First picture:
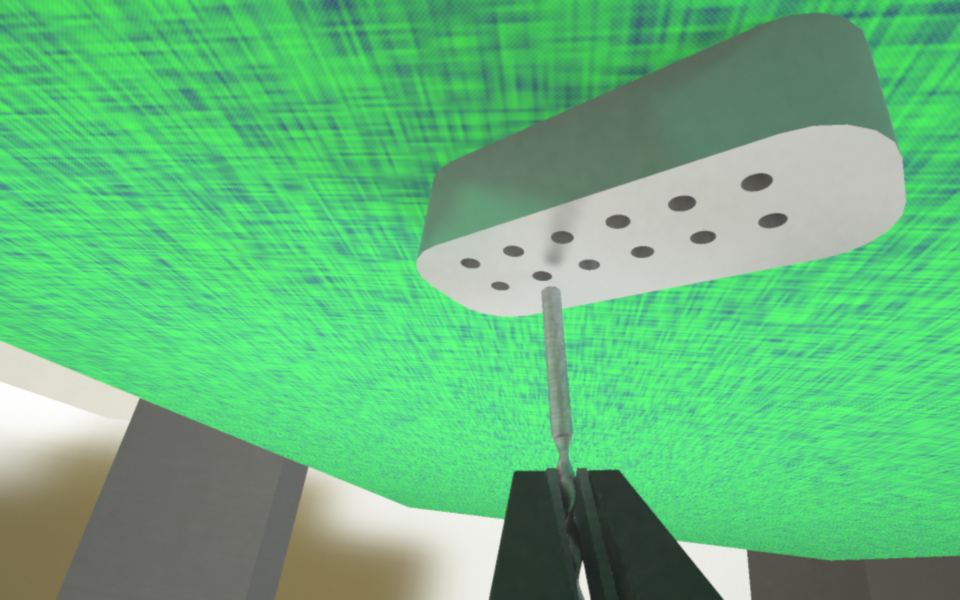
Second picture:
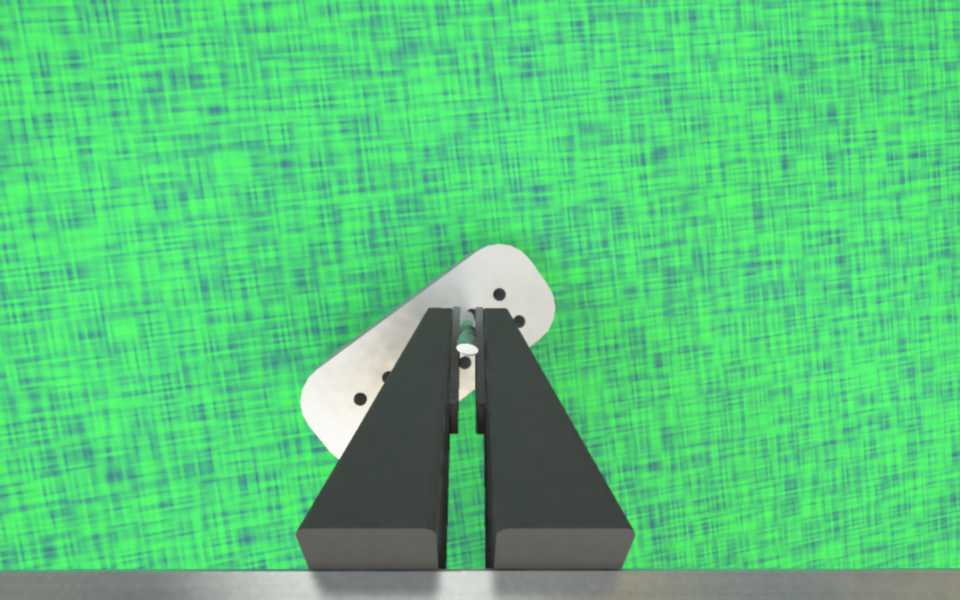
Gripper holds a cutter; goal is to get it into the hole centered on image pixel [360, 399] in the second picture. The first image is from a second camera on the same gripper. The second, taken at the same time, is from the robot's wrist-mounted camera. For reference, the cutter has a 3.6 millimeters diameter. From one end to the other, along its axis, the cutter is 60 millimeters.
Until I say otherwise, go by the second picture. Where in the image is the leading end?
(467, 317)

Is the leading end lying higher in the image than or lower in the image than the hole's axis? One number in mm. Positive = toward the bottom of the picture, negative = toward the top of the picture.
-22

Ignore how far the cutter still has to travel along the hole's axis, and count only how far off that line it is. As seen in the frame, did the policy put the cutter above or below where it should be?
Above

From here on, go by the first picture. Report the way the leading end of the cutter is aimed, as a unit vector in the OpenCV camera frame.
[-0.01, -0.90, 0.44]

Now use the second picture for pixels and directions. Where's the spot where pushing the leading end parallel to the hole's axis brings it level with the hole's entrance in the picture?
(466, 316)

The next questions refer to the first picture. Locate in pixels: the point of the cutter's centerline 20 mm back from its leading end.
(559, 395)

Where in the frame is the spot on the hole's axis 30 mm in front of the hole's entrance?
(802, 427)

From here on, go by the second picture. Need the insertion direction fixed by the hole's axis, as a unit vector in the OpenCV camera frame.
[-0.15, -0.06, 0.99]

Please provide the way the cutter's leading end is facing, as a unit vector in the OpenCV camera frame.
[-0.02, -0.06, 1.00]

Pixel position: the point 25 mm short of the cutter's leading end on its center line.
(467, 327)

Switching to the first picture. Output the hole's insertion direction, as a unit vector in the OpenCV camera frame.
[0.12, -0.89, 0.43]

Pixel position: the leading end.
(550, 289)

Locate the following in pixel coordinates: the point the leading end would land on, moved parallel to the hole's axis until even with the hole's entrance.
(551, 275)

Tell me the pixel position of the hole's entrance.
(772, 220)
